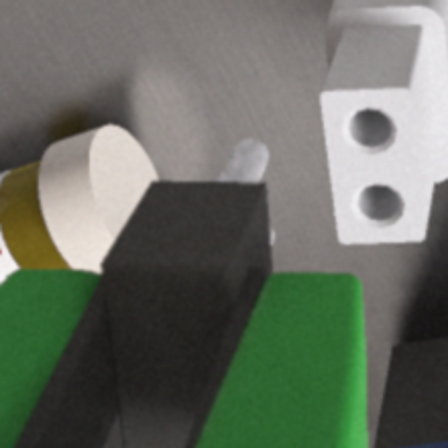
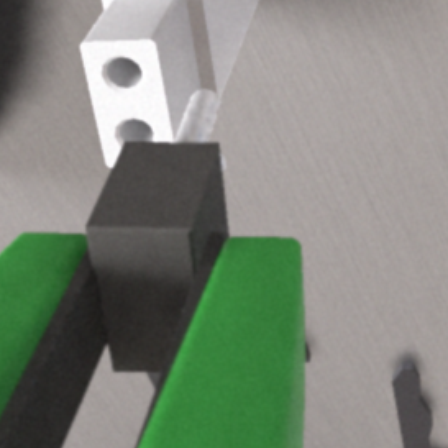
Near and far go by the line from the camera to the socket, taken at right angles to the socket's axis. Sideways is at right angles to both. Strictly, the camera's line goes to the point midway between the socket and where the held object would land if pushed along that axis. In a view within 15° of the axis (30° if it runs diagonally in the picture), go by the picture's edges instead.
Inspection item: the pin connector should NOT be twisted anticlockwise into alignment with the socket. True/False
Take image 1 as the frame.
False
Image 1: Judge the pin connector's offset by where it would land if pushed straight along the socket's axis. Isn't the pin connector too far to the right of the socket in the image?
No
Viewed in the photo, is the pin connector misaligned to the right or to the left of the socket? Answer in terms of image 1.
Left
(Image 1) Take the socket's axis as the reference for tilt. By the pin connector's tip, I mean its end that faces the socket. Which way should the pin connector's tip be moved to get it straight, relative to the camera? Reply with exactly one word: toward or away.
toward
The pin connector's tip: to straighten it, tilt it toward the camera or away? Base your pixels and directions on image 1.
Toward, by 3°.
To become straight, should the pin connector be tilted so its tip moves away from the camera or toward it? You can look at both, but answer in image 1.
It should be tilted so its tip moves toward the camera.
